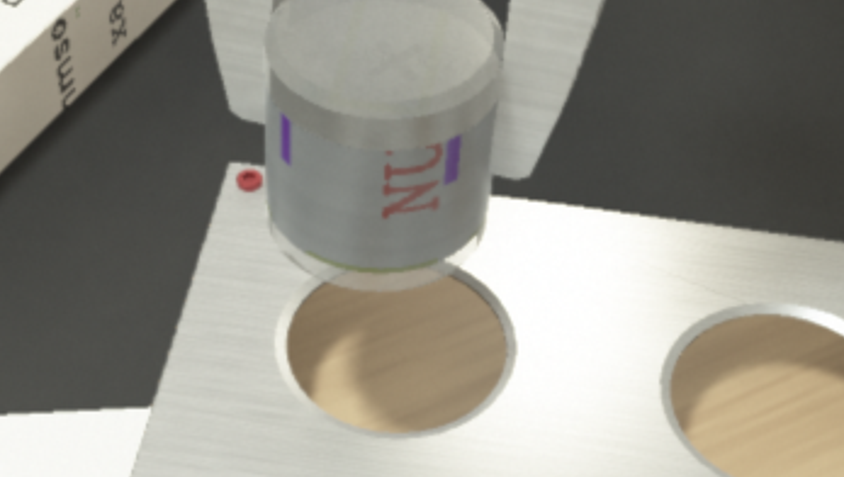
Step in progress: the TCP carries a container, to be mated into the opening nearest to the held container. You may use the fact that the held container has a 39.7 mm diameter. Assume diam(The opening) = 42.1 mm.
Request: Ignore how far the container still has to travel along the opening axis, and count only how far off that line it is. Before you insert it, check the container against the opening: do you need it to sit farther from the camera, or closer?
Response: Closer

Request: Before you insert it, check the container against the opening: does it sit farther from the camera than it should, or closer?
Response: Farther

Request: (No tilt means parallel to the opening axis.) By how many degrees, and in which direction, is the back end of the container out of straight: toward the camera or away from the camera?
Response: 3°, away from the camera

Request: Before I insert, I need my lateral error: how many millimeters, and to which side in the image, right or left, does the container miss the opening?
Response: 4.4 mm, left

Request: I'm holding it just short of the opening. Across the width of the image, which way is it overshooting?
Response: To the left.
